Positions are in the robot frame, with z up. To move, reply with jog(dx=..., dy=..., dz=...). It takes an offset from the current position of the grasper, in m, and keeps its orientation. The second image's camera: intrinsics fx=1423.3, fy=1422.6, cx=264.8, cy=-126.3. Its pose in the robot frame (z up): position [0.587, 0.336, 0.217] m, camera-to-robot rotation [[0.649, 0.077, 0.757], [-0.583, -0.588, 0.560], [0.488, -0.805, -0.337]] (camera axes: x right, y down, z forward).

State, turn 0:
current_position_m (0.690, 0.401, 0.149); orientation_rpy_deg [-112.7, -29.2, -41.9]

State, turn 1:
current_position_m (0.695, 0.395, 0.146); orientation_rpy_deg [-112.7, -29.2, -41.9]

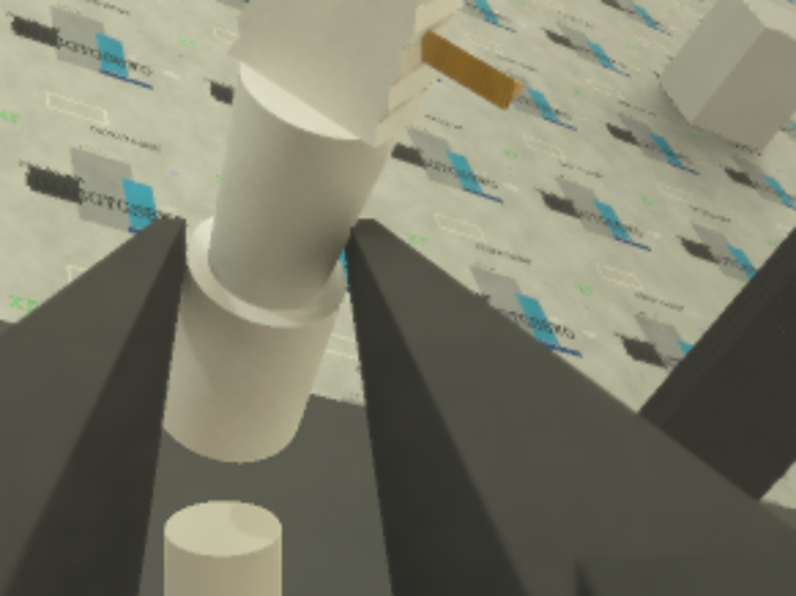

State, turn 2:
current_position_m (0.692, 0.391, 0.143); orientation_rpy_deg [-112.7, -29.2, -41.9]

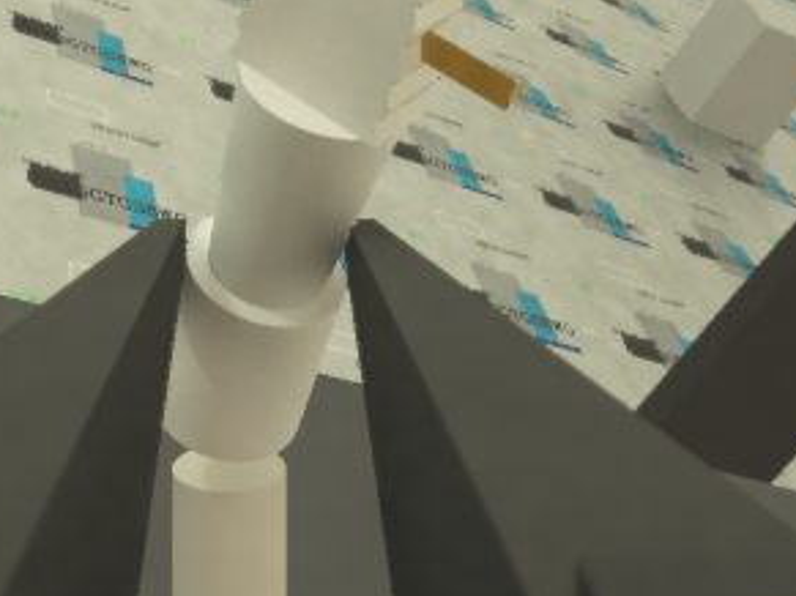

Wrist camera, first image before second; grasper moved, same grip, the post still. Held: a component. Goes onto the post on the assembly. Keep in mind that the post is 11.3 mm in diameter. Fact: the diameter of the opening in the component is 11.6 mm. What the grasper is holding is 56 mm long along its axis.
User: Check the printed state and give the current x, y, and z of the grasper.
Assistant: (0.692, 0.391, 0.143)
